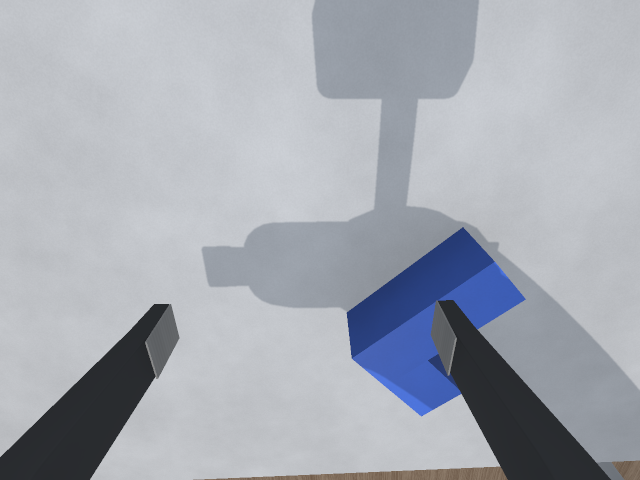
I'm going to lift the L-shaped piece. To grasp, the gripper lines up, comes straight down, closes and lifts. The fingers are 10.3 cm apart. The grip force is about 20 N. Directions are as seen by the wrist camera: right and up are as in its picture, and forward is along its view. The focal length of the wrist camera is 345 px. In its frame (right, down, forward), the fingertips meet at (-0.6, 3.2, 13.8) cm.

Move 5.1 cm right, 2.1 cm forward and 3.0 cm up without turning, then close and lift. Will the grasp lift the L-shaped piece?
No

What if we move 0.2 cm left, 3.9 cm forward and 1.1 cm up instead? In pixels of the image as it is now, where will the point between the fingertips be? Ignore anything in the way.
(303, 280)

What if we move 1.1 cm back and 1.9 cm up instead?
(302, 275)

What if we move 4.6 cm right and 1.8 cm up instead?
(419, 275)

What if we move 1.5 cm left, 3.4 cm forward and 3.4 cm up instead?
(278, 236)

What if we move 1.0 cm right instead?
(328, 319)

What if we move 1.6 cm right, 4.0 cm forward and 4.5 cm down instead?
(337, 389)

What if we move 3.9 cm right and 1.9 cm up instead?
(401, 272)
